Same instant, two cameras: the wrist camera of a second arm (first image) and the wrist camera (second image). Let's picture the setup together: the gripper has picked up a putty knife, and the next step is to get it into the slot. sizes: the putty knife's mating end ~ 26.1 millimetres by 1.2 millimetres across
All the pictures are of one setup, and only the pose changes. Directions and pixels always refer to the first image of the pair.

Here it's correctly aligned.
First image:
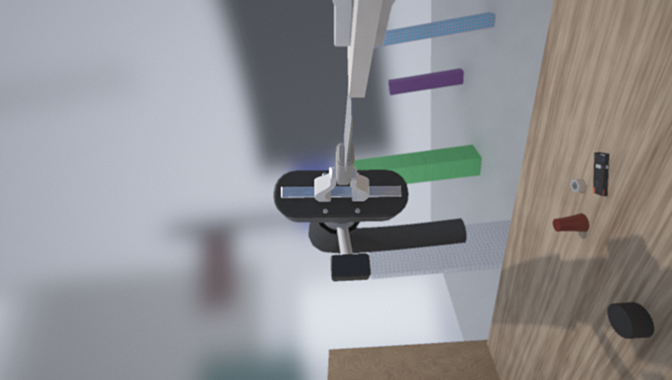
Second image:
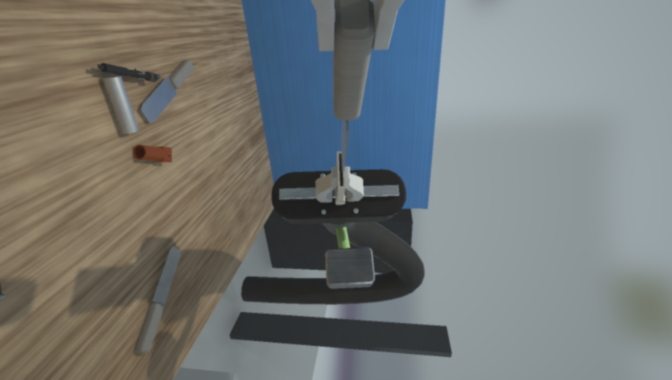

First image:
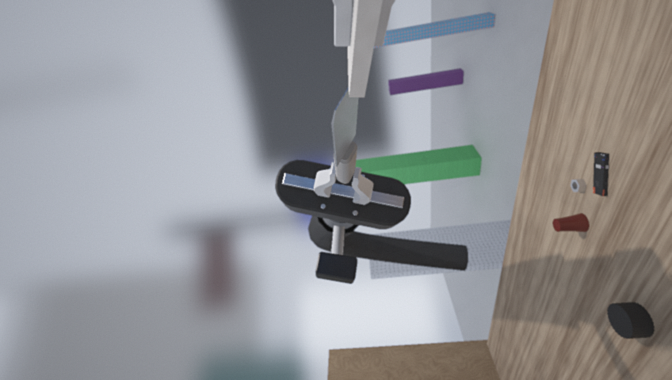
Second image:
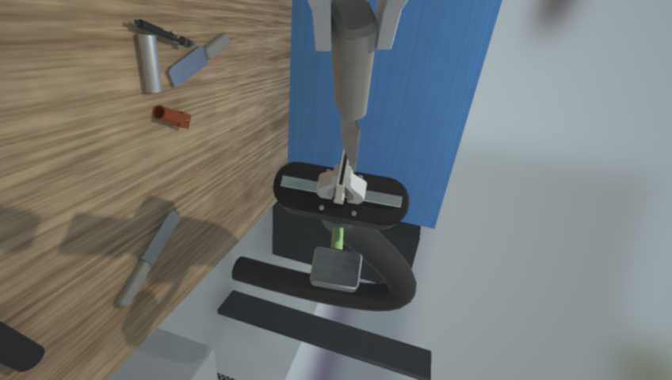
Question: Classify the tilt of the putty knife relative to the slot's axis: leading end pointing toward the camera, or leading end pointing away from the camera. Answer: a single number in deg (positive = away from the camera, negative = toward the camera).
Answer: -0.3

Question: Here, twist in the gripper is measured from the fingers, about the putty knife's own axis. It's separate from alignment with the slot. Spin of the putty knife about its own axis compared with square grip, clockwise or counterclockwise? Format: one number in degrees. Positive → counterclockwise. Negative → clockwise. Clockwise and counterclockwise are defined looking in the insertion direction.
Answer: +17.1

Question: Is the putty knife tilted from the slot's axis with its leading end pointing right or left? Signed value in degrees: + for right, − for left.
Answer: -2.1

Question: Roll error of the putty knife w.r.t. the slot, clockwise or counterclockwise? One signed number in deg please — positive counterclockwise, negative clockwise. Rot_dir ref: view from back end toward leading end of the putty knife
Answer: +29.4

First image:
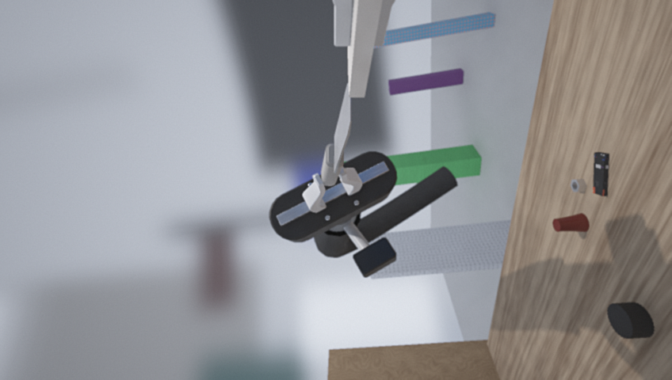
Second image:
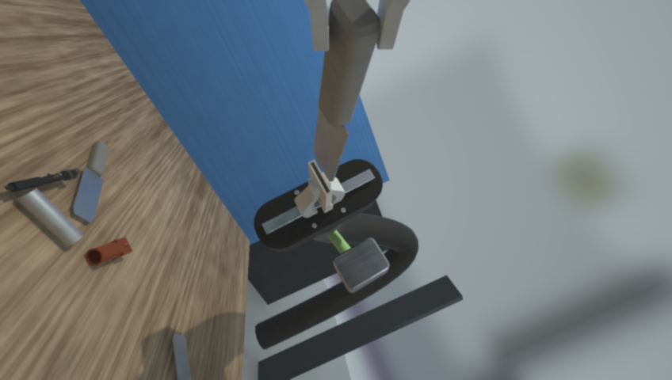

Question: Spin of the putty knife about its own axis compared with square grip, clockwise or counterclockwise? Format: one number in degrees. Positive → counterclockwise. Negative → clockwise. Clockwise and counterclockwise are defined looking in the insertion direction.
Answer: +28.1

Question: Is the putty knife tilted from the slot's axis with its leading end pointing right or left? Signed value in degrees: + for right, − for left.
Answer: +5.2

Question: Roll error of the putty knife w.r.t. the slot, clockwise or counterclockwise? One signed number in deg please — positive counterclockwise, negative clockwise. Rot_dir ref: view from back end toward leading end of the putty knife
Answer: +1.2
